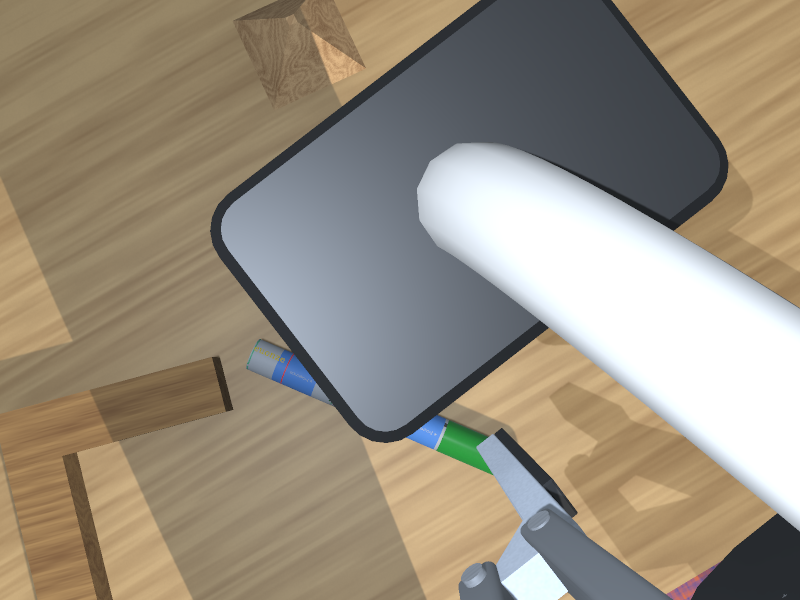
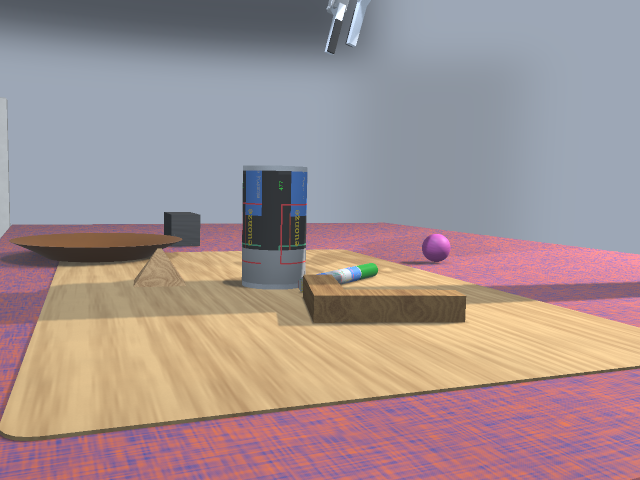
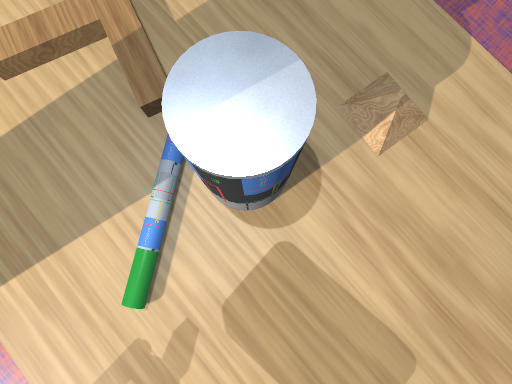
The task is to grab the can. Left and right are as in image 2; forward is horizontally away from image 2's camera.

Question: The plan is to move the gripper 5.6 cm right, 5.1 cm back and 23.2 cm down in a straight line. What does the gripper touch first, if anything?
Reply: Nothing
